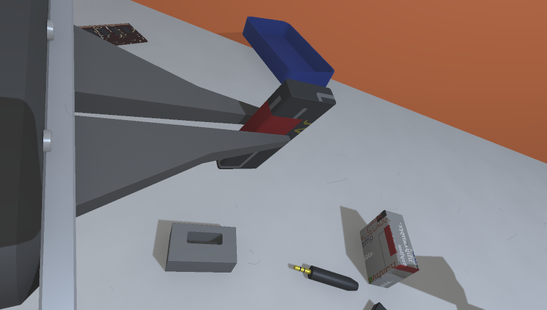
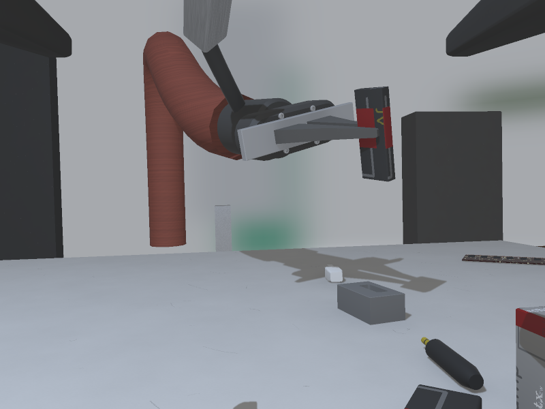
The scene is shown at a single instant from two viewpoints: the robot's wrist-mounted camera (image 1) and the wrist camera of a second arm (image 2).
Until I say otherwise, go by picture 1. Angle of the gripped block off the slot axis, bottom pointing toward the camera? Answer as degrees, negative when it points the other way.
-8

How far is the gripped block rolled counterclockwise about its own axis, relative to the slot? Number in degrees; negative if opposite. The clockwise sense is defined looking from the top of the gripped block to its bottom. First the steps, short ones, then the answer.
Across its bottom, its midline runs from (235, 155) to (238, 169)
Matched to the slot, that would run from (237, 155) to (236, 168)
So it's rolled about 17° counterclockwise
=> 17

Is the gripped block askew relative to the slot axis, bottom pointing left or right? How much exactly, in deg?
Left, 15°

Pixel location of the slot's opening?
(205, 238)

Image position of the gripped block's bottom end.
(236, 162)

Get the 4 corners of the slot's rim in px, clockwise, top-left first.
(187, 231), (222, 233), (222, 244), (186, 243)

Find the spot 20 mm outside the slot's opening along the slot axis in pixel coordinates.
(210, 223)

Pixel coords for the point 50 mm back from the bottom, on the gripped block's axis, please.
(293, 109)

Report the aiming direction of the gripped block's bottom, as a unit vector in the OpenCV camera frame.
[-0.55, 0.44, 0.71]

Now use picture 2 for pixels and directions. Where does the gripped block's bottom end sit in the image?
(378, 178)

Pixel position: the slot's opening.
(373, 288)

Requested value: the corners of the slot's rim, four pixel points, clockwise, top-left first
(358, 285), (369, 284), (388, 291), (377, 292)

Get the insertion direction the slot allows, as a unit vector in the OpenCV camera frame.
[0.02, 1.00, 0.03]

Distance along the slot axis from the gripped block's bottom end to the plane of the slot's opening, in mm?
77.8 mm

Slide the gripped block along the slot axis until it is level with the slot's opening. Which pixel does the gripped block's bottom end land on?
(380, 288)

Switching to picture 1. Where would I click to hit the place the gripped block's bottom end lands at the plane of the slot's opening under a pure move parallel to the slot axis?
(208, 232)
